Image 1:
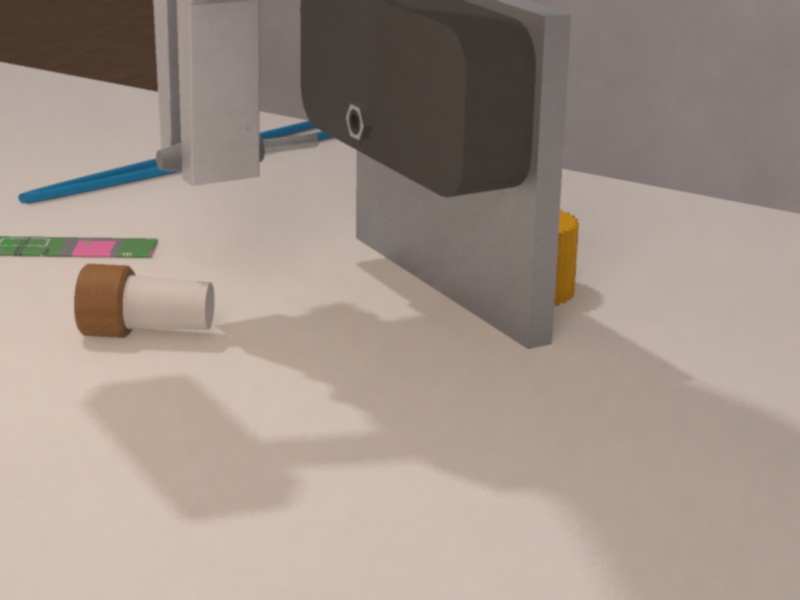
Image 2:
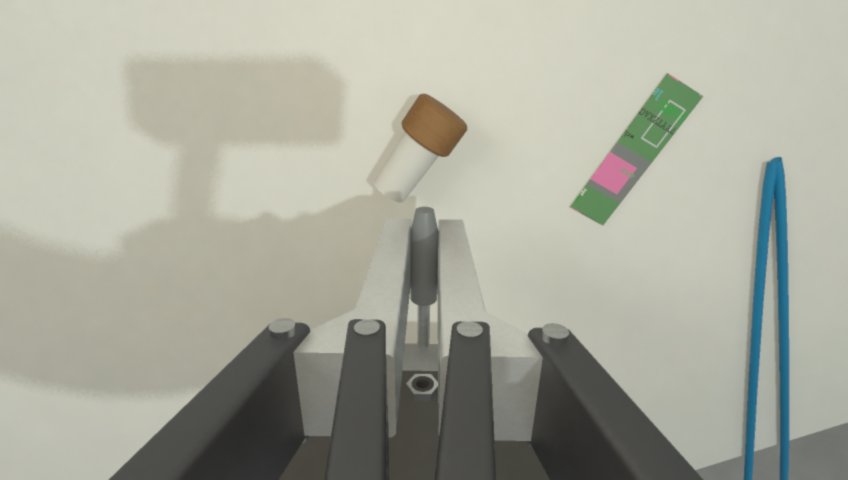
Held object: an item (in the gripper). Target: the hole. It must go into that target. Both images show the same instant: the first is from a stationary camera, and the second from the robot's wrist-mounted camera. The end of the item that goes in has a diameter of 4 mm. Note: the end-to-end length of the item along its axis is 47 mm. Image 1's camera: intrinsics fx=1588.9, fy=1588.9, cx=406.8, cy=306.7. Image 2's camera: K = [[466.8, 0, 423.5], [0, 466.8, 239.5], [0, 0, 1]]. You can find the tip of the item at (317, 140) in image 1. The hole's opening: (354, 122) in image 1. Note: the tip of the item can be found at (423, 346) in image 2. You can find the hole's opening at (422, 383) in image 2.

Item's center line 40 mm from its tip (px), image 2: (424, 233)
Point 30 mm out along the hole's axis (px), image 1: (258, 133)
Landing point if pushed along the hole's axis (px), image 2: (423, 375)
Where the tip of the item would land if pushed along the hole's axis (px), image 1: (354, 135)
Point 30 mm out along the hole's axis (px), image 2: (423, 305)
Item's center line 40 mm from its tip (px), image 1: (184, 157)
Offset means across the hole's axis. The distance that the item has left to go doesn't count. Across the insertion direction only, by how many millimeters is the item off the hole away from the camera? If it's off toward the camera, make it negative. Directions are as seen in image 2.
+4.0 mm
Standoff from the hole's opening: 11.9 mm
